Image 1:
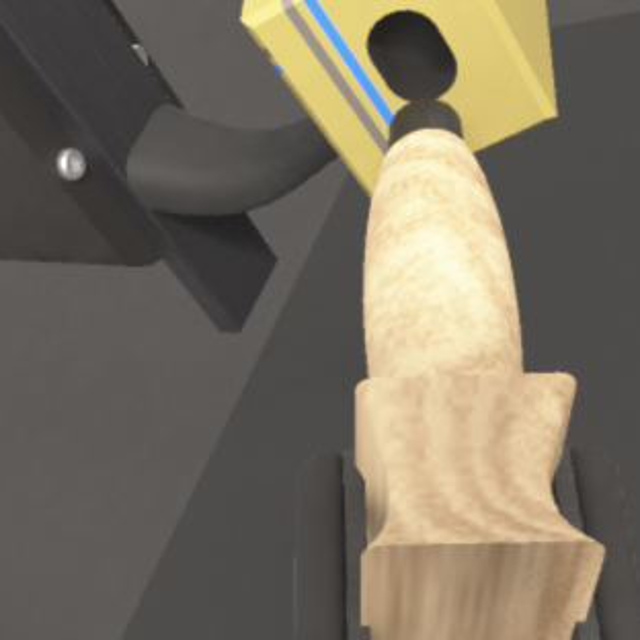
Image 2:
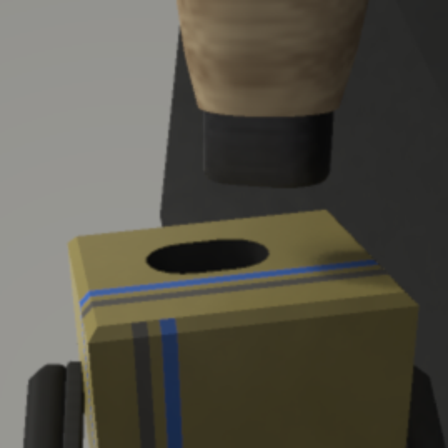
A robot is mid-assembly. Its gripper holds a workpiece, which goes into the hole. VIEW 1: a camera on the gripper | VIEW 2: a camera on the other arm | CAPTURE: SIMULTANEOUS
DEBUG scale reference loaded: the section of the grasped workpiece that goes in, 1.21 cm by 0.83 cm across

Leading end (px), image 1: x=424, y=141
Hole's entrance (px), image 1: x=412, y=57
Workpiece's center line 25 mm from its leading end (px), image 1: x=438, y=296
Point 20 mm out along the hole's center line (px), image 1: x=410, y=170
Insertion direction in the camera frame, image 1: [0.06, -0.81, 0.58]
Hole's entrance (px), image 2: x=207, y=255
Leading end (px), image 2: x=265, y=176
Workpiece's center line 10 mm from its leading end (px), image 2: x=269, y=65
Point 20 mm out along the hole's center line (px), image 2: x=201, y=43
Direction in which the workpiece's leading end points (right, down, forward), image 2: [0.03, 0.89, 0.46]
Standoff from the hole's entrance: 0.0079 m
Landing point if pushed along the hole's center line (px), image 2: x=265, y=254
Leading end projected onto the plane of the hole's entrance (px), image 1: x=424, y=99
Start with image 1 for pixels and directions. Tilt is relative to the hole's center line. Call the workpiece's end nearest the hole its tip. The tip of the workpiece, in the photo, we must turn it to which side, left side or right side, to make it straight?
right
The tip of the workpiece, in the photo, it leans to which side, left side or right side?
left
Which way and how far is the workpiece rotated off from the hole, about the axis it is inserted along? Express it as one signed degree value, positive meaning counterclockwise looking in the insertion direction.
-31°
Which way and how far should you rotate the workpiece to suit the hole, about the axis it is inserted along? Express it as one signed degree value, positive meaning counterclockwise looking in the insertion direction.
+31°
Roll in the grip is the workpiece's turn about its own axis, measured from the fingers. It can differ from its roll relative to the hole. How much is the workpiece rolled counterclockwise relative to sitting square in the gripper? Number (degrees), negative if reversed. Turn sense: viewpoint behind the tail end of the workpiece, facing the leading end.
0
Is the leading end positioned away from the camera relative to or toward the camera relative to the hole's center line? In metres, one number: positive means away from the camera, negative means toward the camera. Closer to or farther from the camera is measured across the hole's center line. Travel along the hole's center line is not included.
+0.0055
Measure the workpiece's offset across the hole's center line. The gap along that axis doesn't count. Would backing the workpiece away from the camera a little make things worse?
Yes
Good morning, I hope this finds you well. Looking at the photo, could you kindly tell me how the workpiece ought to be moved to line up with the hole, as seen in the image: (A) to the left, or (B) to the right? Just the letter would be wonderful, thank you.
A
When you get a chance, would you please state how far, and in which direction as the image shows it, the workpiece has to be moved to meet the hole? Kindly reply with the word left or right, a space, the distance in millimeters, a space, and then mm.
left 1.4 mm
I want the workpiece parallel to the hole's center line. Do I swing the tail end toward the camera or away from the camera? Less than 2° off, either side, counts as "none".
none
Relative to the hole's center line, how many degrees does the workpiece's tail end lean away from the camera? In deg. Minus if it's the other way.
0
